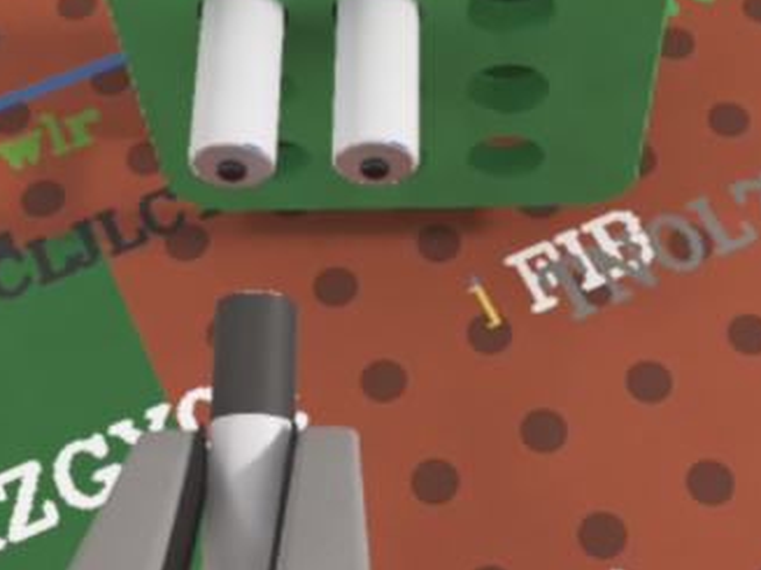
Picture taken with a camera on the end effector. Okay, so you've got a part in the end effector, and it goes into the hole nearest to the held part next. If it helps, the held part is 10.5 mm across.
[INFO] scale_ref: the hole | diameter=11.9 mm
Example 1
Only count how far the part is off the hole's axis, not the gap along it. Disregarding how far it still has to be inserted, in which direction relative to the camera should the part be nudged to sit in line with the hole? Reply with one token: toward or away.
away
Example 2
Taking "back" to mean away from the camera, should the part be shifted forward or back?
back
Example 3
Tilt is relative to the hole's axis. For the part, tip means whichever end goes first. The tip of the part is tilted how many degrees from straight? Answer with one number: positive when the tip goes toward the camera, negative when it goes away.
+7°
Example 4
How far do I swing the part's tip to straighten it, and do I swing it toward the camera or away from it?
7°, away from the camera
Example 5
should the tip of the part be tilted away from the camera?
yes
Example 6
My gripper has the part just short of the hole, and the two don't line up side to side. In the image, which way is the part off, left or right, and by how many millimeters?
Right, 1 mm
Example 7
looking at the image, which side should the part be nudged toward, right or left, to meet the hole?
left
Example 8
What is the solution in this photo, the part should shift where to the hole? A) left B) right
A
